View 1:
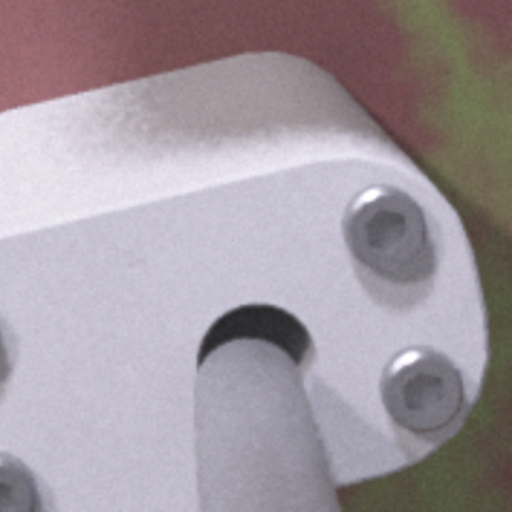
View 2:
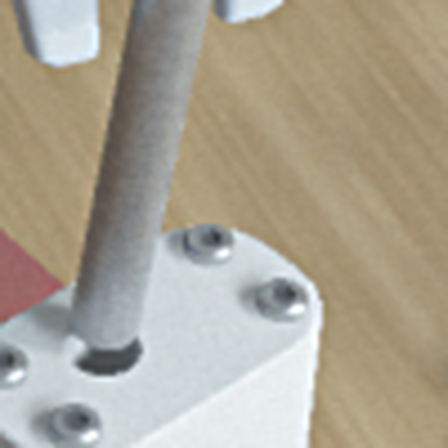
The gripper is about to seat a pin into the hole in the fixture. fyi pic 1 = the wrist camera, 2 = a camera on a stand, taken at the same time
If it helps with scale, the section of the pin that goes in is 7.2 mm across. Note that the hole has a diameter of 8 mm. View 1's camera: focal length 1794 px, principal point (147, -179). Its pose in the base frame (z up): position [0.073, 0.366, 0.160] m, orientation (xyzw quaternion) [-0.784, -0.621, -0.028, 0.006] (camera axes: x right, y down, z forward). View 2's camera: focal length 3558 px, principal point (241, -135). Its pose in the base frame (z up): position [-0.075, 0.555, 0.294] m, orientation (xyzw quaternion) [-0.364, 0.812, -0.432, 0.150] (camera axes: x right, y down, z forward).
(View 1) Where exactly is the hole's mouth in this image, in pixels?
(257, 363)
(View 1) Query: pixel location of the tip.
(248, 394)
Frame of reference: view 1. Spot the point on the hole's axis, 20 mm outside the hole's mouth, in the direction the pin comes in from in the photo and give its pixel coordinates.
(297, 483)
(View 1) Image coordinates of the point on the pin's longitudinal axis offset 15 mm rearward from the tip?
(260, 463)
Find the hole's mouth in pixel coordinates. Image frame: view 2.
(103, 348)
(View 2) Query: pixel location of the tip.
(103, 323)
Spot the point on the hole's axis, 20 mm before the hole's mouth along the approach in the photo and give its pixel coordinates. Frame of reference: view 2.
(112, 199)
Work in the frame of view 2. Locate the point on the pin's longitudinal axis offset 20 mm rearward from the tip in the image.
(133, 182)
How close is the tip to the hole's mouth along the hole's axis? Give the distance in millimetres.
1.9 mm
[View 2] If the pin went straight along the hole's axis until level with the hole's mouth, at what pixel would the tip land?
(102, 337)
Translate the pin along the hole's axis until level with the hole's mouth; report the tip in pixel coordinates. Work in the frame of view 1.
(245, 384)
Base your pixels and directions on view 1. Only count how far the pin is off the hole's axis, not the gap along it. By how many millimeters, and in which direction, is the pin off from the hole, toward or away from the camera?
1.1 mm away from the camera
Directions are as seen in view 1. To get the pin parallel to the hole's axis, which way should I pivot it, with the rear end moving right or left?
Right
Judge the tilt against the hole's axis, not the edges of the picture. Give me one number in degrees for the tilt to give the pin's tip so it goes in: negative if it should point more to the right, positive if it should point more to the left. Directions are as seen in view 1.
+2°
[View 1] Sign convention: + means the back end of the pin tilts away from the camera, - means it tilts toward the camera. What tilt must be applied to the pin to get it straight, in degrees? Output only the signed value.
+6
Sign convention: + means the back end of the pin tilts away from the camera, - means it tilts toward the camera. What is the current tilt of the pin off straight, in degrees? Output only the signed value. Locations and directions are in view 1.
-6
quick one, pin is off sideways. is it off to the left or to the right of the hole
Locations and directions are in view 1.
to the left
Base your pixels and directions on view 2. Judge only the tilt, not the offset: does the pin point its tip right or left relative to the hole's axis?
Left
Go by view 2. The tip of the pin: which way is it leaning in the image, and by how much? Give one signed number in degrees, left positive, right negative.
6°
